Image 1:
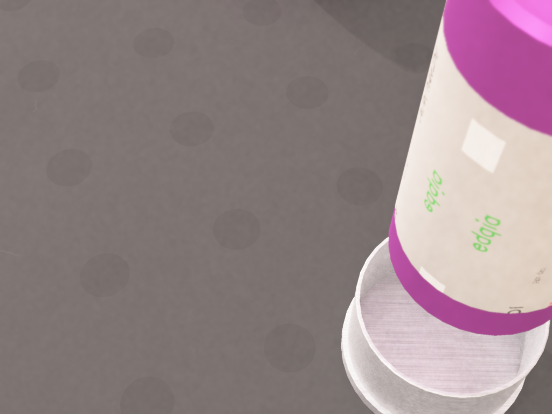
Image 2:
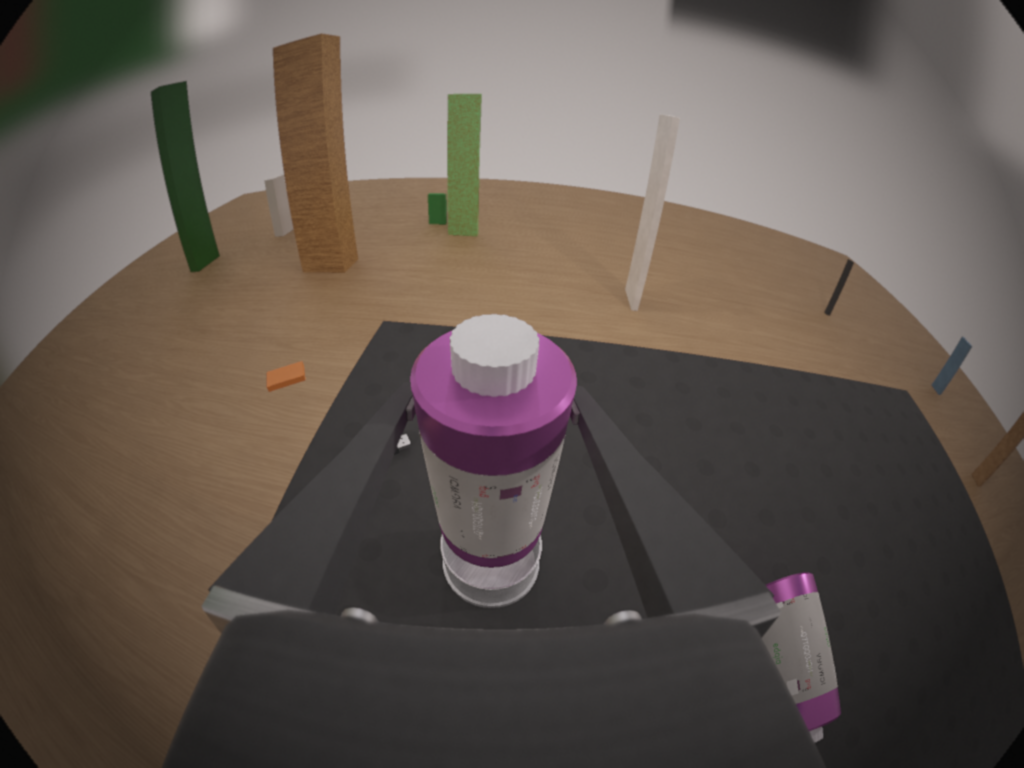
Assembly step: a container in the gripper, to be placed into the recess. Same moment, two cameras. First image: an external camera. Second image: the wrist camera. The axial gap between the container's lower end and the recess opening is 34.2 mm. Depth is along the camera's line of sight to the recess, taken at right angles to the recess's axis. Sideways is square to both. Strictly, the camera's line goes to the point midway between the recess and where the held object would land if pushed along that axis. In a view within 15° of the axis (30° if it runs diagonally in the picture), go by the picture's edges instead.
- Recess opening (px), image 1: [452, 303]
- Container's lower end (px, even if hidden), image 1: [481, 250]
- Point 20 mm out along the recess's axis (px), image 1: [464, 276]
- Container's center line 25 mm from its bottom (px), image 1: [501, 206]
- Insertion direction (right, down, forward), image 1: [-0.01, 0.53, 0.85]
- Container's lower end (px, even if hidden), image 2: [491, 522]
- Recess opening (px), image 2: [491, 542]
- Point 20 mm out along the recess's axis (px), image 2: [491, 529]
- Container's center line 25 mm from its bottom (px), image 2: [491, 500]
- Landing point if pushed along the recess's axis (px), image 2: [491, 545]
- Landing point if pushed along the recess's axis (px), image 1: [458, 299]
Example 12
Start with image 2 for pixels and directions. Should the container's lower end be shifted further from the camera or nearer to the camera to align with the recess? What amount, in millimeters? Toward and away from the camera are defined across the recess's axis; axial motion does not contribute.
2.7 mm further
